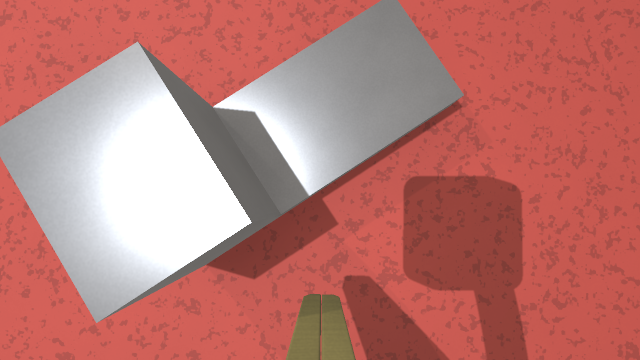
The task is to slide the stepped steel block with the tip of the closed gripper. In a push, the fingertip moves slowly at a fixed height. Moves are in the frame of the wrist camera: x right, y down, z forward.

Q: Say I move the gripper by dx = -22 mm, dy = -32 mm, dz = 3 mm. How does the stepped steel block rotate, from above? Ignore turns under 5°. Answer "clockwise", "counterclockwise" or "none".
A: none

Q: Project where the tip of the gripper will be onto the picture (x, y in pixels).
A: (252, 195)
